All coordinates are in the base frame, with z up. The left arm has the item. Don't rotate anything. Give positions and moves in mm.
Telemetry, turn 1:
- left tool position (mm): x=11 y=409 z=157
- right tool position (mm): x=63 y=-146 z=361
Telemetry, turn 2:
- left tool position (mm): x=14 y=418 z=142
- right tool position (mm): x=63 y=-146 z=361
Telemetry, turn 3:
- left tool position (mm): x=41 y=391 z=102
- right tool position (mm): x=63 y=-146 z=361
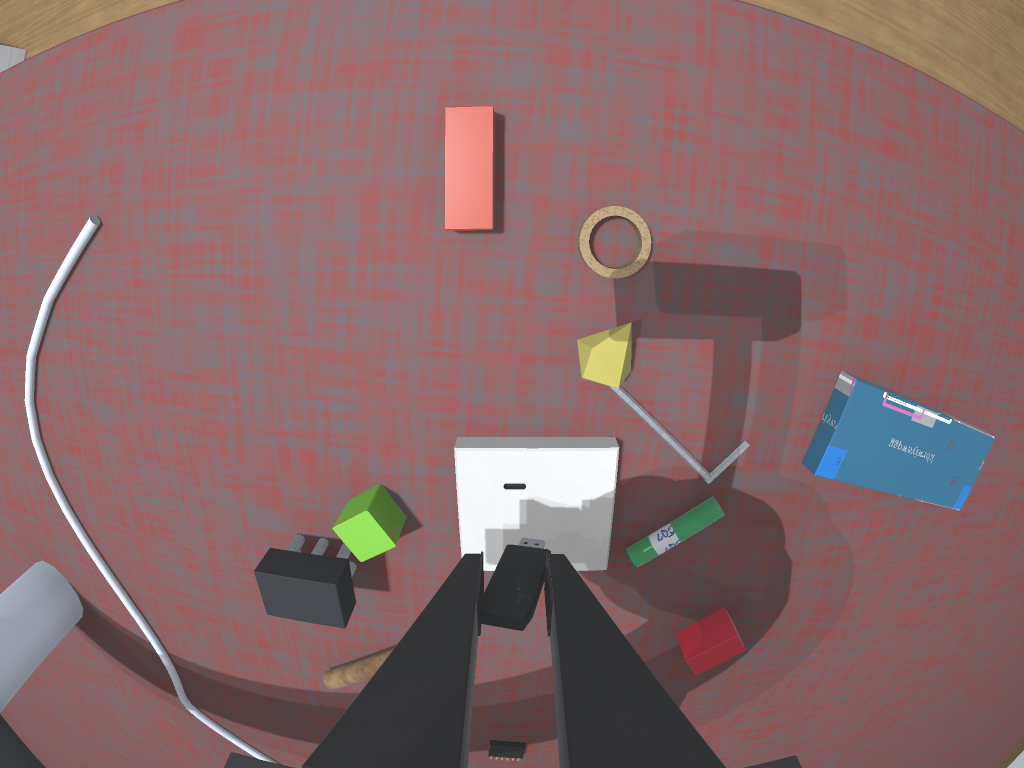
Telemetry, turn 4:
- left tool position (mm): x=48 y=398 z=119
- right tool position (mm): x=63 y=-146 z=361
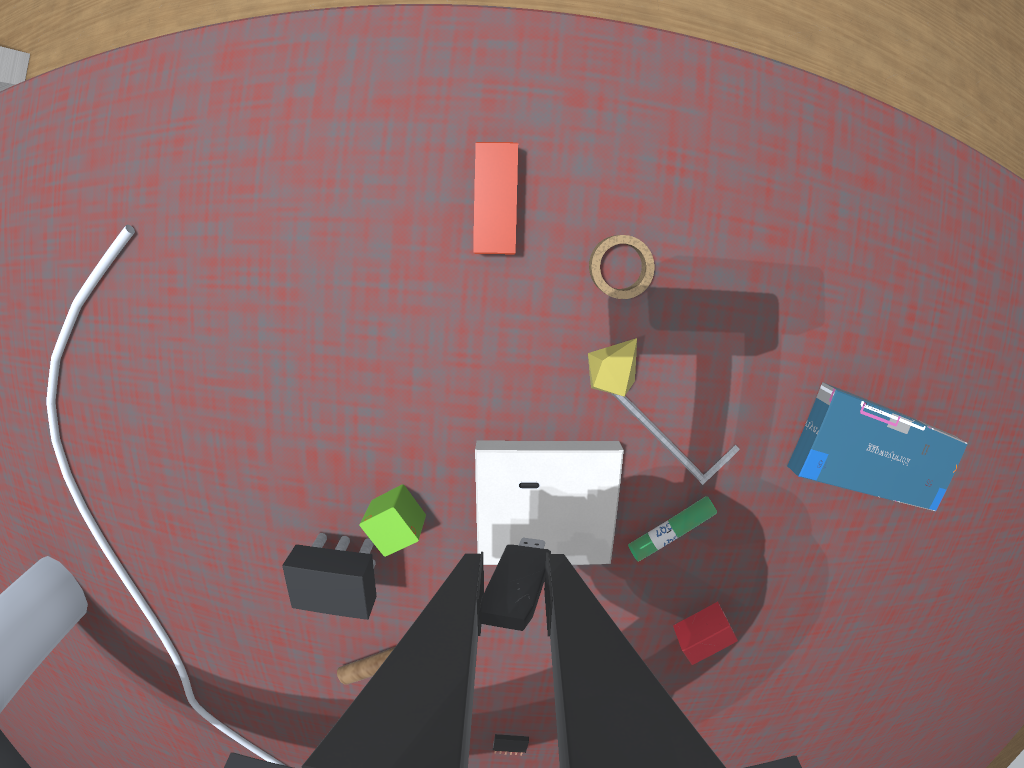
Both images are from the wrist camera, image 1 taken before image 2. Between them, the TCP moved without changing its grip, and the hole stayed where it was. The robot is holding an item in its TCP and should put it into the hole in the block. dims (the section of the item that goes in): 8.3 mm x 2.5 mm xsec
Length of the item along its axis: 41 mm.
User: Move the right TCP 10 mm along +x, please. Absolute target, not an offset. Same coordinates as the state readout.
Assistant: x=73 y=-146 z=361
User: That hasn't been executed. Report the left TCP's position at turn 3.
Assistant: x=41 y=391 z=102
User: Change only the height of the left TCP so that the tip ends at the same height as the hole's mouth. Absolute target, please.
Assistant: x=48 y=398 z=73
